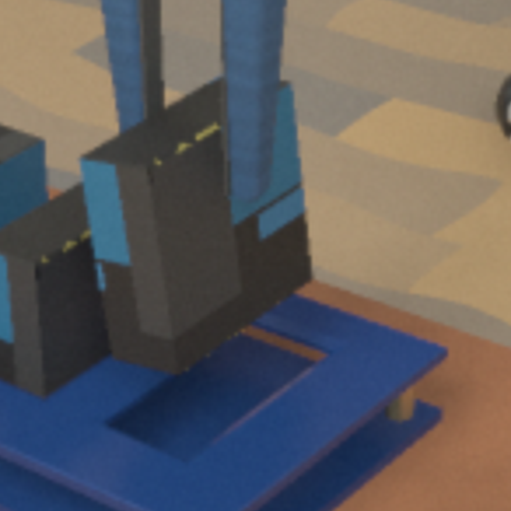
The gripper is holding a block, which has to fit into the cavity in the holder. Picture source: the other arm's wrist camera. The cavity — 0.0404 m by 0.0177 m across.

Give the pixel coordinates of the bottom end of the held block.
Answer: (215, 320)
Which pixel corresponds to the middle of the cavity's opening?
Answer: (219, 380)
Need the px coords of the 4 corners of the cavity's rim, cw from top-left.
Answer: (101, 417), (249, 313), (332, 344), (186, 453)
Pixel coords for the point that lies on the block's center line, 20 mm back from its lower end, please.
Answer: (199, 208)
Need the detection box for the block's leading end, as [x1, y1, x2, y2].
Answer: [117, 270, 309, 375]
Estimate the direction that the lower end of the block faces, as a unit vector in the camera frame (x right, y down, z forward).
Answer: [0.16, 0.84, 0.51]
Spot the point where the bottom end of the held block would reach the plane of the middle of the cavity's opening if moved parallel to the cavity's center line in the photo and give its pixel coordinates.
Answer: (216, 378)
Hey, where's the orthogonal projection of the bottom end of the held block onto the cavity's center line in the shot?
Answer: (218, 321)
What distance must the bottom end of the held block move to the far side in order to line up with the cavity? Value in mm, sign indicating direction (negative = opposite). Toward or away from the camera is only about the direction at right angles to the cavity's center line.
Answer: -0.4
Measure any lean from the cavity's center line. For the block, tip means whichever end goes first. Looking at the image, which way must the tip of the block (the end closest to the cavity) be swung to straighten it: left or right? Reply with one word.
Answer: left
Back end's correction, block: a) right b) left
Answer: a
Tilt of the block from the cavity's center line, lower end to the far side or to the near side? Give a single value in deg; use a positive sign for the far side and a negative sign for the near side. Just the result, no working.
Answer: -5
